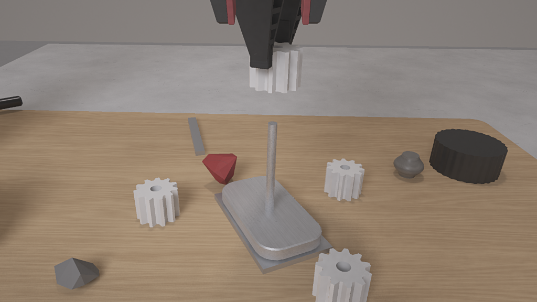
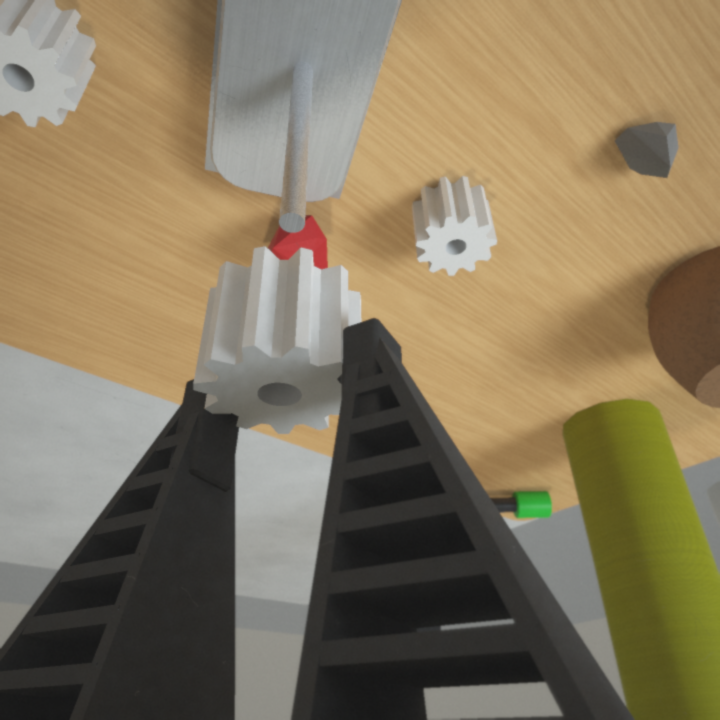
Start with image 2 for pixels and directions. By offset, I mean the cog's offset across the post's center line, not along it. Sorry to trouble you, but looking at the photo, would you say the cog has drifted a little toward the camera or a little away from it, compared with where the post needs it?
toward
